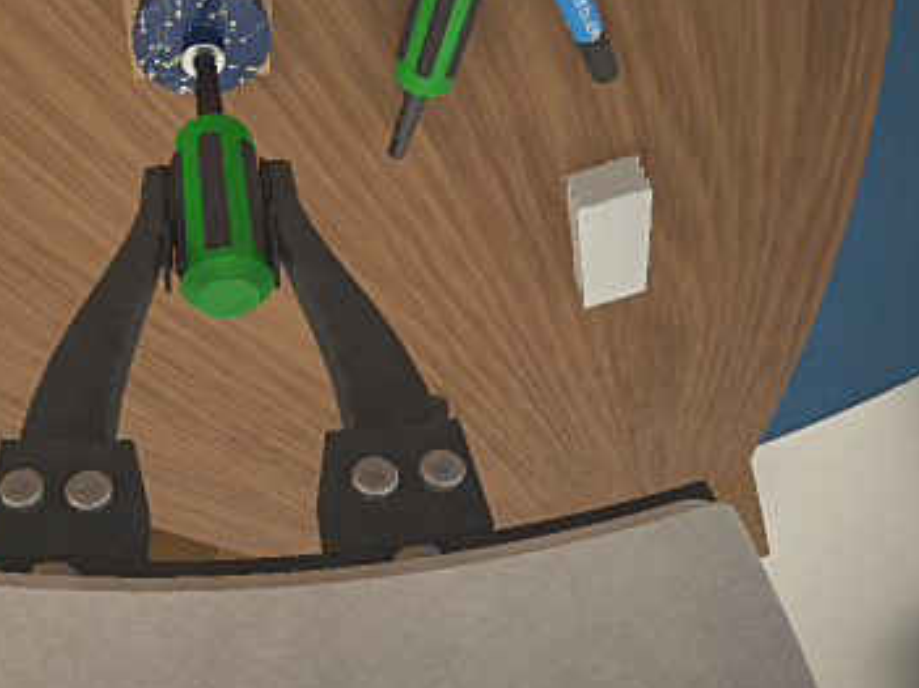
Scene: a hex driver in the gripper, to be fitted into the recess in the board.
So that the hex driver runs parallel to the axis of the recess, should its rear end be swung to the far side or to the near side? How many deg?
Far side, 5.1 deg
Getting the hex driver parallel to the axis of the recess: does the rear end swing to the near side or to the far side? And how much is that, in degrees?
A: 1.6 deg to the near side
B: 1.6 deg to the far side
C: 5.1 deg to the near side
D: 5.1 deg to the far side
D
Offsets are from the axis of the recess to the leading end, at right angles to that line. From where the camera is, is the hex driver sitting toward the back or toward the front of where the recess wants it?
front
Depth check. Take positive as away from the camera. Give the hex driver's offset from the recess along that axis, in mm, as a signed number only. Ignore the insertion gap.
-2
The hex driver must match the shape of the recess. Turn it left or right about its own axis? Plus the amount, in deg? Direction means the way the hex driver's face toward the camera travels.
Hard to tell from this view: probably between 25.0 deg left and 9.0 deg right. I'd look again from closer, or from another side.
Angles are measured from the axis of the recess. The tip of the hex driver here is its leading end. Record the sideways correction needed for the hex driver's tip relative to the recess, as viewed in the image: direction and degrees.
Right, 2.0°
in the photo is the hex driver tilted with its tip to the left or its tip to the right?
left
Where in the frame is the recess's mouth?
[203, 62]
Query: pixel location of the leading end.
[205, 61]
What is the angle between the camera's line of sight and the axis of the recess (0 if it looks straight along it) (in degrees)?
38.8 deg
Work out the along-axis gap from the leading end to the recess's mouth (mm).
2 mm
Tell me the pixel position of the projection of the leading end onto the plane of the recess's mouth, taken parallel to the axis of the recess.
[205, 57]
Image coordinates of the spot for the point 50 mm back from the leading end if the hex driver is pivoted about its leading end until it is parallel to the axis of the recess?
[210, 207]
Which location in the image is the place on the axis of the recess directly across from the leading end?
[203, 67]
